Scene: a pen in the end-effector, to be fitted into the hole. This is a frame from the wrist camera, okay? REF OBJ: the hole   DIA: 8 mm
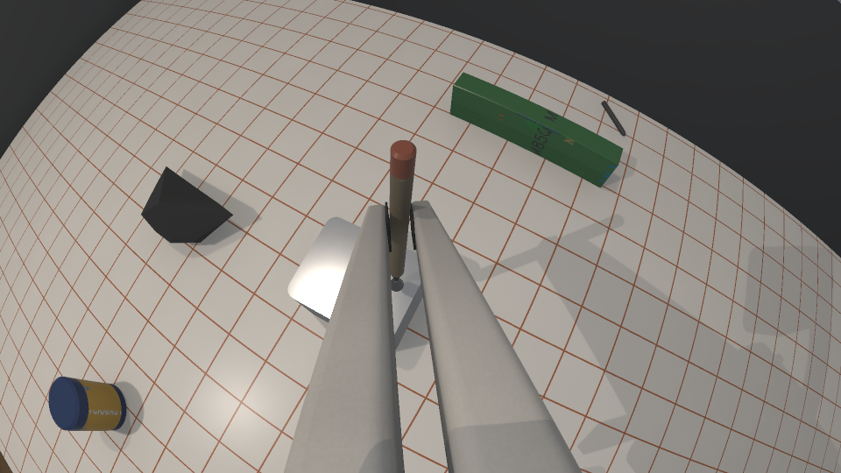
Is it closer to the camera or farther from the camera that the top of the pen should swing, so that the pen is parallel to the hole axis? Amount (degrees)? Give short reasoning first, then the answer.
If it were straight, the pen would be seen about 16° from end-on
It's seen about 19° from end-on
Its top leans 19 - 16 = 3° farther from the camera, so its leading end points closer to the camera
=> 3° closer

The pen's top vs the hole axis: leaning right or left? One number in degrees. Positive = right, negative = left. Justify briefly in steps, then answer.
Leading end at [396, 281]
50 mm back along its center line: [398, 243]
If it were straight, that would be at [390, 249]
The difference has a component of 9.0 px right
At about 2.39 px/mm, that's 9.0 / 2.39 = 3.8 mm
Its top leans asin(3.8 / 50) = 4° that way, so its leading end points left
=> 4

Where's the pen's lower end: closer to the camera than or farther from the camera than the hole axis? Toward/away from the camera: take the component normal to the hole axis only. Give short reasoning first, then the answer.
Leading end at [396, 281], hole at [396, 284]
Gap along the axis ≈ 2.2 mm
Pushed straight in, it lands at [396, 282]
Its miss has a component of 1.6 px farther from the camera
Scale that way ≈ 1.76 px/mm
Offset = 1.6 / 1.76 = 0.9 mm
=> Farther
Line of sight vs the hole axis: 16°
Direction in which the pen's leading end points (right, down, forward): [-0.07, 0.43, 0.90]
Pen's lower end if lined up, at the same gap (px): [396, 283]
